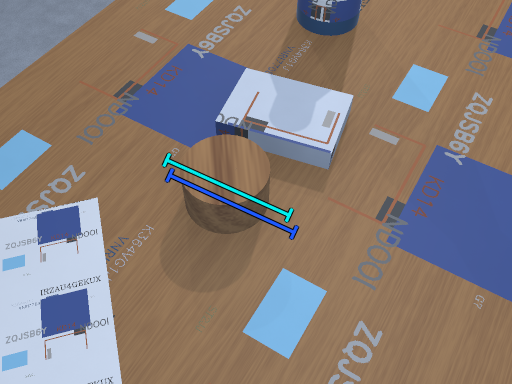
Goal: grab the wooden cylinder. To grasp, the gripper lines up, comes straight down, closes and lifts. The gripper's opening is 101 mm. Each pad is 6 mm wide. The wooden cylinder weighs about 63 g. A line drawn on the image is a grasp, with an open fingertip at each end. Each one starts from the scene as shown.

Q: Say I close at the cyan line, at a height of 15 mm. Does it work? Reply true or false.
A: true

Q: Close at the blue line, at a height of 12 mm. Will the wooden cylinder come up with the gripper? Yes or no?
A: Yes

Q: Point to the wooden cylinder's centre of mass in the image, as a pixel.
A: (226, 183)
